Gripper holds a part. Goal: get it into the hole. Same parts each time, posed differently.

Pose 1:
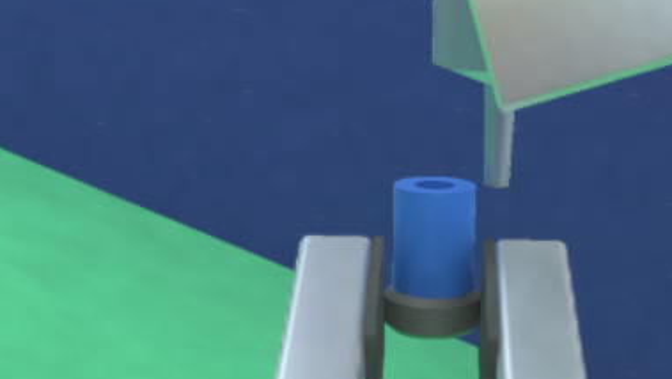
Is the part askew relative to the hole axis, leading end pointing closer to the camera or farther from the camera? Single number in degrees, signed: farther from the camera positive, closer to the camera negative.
1
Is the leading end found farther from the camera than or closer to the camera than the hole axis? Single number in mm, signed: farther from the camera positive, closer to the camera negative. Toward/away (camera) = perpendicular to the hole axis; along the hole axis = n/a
0.7
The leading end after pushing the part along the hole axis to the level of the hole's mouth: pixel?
(496, 185)
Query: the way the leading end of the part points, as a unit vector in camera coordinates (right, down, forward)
[-0.03, 0.93, 0.36]

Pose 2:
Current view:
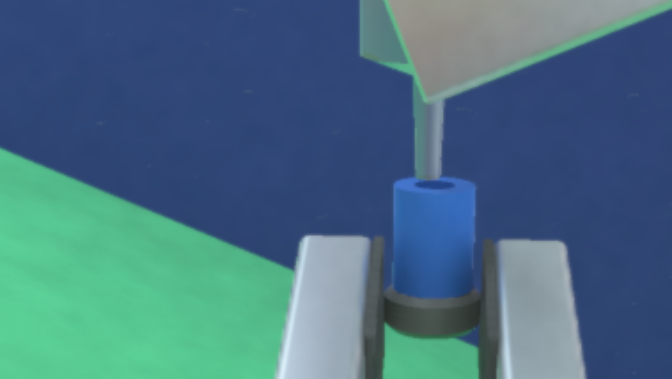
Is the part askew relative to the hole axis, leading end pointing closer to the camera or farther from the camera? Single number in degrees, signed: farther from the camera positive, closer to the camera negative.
1
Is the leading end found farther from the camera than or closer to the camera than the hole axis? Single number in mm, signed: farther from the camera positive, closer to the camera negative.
0.1
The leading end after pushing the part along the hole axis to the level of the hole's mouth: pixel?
(427, 184)
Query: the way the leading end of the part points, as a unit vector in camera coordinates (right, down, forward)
[-0.02, 0.93, 0.36]

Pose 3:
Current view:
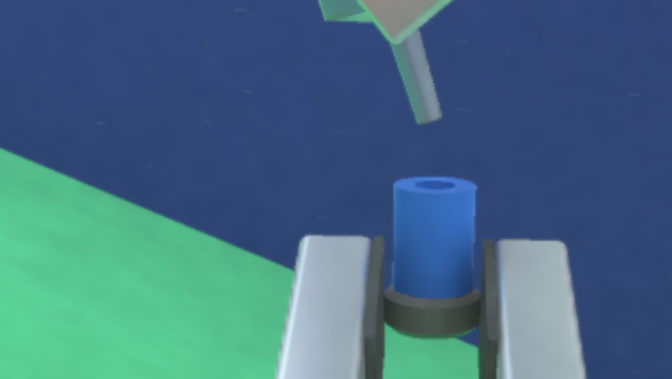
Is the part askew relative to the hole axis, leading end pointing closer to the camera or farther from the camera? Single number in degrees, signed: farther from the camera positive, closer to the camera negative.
2
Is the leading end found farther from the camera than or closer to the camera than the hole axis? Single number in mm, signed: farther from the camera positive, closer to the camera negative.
-2.0
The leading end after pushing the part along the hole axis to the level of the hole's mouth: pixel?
(428, 187)
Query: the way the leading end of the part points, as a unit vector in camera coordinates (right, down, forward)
[0.29, 0.89, 0.36]
